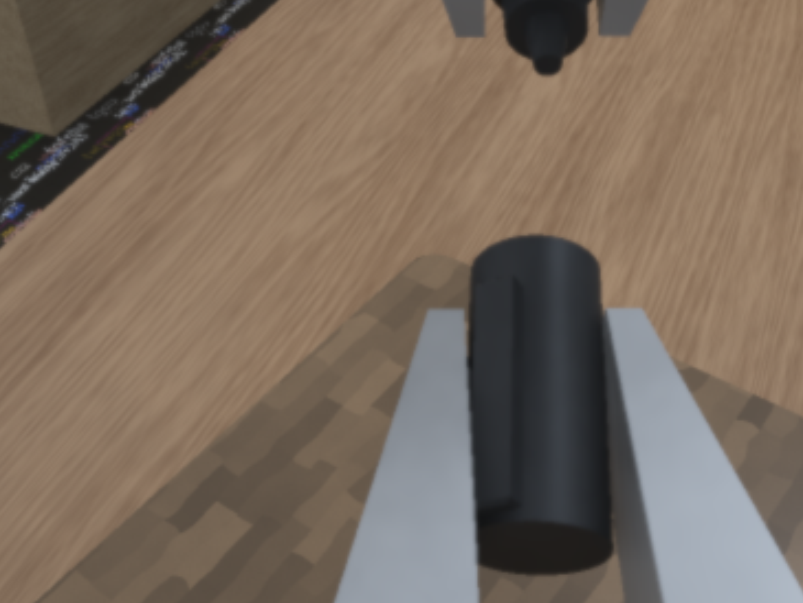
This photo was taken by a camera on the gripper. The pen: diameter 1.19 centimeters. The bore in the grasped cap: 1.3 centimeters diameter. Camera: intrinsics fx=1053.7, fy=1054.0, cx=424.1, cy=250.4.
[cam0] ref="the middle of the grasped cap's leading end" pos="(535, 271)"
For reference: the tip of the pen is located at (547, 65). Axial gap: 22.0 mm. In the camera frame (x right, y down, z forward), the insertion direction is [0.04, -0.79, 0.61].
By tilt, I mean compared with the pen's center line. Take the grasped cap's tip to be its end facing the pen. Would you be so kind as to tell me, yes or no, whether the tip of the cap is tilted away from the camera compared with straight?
No
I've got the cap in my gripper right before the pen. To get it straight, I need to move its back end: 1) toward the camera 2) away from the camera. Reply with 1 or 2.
1
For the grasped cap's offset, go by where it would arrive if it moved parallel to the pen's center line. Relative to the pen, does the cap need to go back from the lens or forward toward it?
Forward toward the lens, 13.1 mm.
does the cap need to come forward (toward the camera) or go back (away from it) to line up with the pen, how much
forward, 13.1 mm
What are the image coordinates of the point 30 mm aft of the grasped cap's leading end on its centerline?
(535, 507)
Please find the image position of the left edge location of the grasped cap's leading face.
(470, 272)
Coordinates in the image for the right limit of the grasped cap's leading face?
(600, 270)
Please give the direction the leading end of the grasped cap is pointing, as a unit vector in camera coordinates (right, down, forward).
[0.06, -0.81, 0.58]
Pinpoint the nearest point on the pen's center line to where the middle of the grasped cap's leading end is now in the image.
(554, 200)
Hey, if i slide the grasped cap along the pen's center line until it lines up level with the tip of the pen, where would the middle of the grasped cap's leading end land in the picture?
(531, 140)
